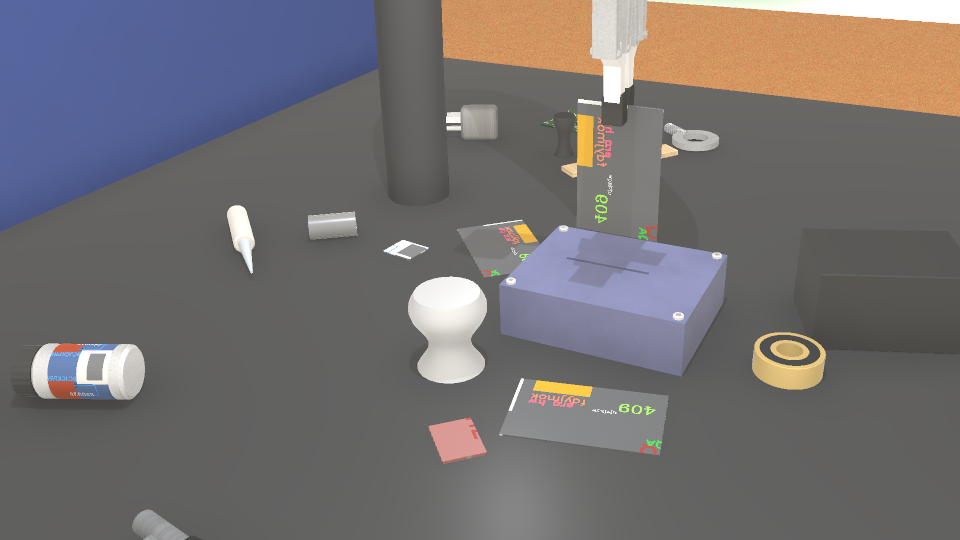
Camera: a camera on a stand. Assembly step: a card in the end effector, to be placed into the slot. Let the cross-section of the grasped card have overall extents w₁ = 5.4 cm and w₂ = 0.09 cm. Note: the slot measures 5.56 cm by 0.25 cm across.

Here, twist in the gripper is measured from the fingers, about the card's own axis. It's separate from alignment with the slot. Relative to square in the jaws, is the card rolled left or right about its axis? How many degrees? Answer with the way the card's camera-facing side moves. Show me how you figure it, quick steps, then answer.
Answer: Across its tip, its midline runs from (578, 227) to (654, 241)
Square in the fingers, that would run from (578, 228) to (654, 240)
So it's rolled about 2° left
=> left, 2 degrees

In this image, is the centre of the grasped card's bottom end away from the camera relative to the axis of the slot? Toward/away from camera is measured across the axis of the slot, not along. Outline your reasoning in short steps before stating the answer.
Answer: Tip at (615, 234), slot at (607, 265)
Gap along the axis ≈ 18.9 mm
Pushed straight in, it lands at (615, 260)
Its miss has a component of 5.2 px away from the camera
Scale that way ≈ 0.71 px/mm
Offset = 5.2 / 0.71 = 7.3 mm
=> yes
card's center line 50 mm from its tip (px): (618, 160)
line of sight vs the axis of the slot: 63 degrees
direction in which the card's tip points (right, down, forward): [0.04, 0.89, 0.46]
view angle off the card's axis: 65 degrees
